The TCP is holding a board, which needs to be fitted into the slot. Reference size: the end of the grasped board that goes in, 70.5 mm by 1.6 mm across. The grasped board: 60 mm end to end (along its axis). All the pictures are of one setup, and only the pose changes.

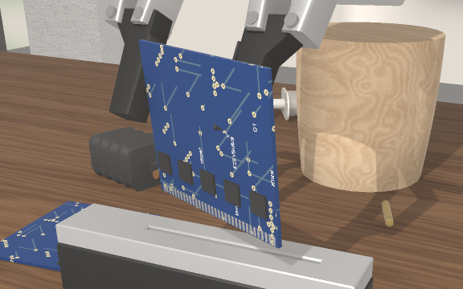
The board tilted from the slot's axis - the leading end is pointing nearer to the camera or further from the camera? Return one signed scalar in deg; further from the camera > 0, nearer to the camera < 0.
3

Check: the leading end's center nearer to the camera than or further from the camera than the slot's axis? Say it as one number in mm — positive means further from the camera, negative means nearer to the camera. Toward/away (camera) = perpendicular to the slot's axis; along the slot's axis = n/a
2.4

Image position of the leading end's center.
(216, 216)

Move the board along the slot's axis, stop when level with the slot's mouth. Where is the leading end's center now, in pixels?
(216, 240)

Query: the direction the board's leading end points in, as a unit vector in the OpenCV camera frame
[0.05, 0.88, 0.47]

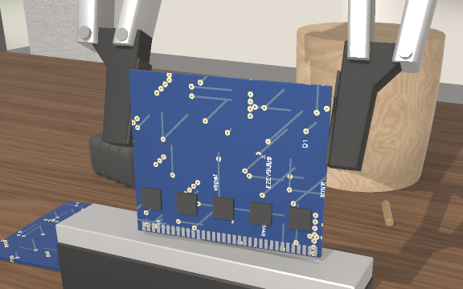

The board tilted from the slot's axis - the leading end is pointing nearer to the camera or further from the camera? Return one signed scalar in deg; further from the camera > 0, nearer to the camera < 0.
-2

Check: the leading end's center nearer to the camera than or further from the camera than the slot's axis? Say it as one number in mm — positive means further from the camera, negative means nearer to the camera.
-4.1

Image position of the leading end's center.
(226, 242)

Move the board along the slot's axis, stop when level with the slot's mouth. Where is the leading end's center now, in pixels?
(226, 248)

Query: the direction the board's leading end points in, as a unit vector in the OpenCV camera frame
[-0.03, 0.92, 0.39]

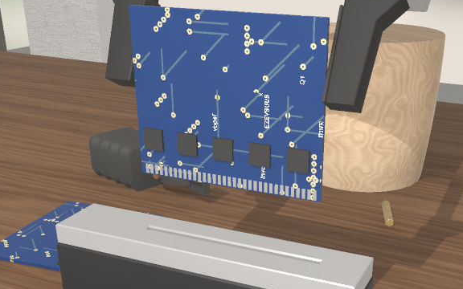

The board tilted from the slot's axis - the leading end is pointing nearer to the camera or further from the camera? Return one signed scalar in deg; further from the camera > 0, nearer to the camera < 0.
0

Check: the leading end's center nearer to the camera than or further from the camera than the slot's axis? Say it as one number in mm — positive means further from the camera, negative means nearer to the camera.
0.0

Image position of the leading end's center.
(227, 186)

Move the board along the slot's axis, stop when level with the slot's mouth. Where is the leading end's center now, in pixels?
(228, 243)

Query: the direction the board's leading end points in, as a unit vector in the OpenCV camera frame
[-0.01, 0.91, 0.42]

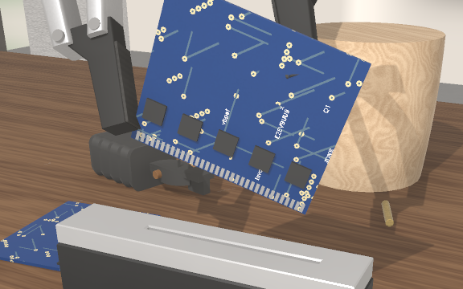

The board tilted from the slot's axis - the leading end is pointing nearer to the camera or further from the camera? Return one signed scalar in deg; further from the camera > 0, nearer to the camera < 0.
10

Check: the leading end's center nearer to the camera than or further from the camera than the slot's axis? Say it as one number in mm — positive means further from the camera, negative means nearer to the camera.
8.9

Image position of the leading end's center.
(218, 175)

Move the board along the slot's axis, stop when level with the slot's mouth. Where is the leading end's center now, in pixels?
(219, 233)

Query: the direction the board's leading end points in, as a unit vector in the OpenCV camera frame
[-0.33, 0.79, 0.52]

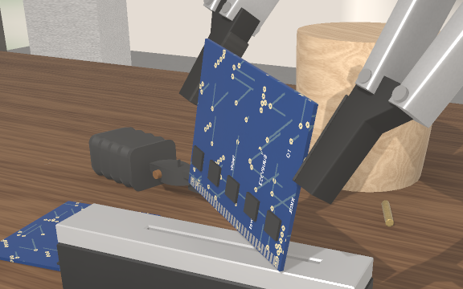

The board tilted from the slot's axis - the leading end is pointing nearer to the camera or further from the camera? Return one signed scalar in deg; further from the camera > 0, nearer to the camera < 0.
4

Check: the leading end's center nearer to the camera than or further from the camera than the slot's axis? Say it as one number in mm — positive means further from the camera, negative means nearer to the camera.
6.6

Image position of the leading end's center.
(231, 222)

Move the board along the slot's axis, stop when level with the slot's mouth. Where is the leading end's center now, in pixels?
(231, 235)

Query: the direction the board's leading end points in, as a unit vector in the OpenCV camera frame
[-0.17, 0.87, 0.47]

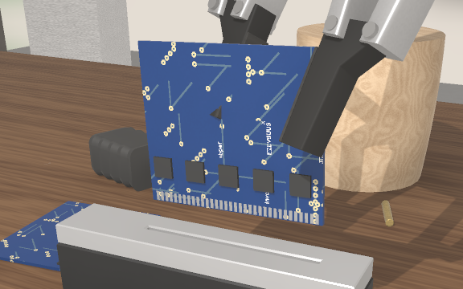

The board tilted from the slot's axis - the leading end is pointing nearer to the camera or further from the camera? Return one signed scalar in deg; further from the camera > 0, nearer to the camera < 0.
-3

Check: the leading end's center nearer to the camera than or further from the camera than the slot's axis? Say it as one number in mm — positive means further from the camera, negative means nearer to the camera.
2.0

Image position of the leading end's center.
(233, 211)

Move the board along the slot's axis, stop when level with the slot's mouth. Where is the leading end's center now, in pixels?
(234, 240)

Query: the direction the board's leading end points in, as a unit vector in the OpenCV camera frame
[0.02, 0.92, 0.38]

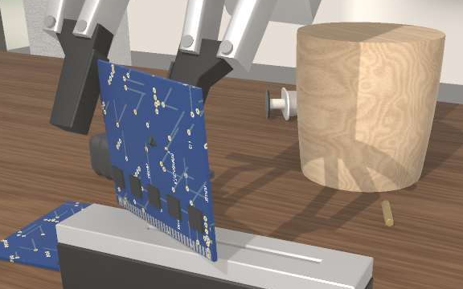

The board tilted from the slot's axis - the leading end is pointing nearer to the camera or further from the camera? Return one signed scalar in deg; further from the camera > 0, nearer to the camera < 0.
1

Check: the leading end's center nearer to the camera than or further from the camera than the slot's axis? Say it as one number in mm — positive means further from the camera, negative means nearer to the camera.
10.6

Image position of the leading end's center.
(162, 229)

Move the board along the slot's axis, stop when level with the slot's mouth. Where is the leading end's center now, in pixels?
(162, 234)

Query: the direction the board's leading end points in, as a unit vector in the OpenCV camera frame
[0.04, 0.90, 0.44]

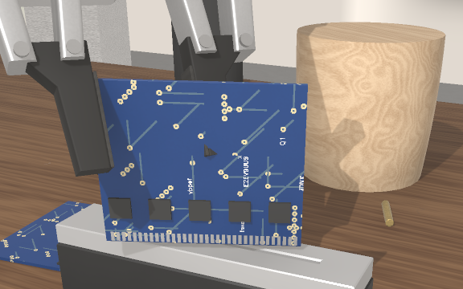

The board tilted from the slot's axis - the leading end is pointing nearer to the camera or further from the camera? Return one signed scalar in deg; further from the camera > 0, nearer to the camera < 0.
4

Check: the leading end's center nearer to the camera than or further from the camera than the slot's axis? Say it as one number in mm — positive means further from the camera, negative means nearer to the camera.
-3.7

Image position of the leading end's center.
(203, 242)

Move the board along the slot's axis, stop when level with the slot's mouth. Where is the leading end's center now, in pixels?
(204, 248)

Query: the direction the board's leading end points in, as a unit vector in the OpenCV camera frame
[-0.02, 0.87, 0.48]
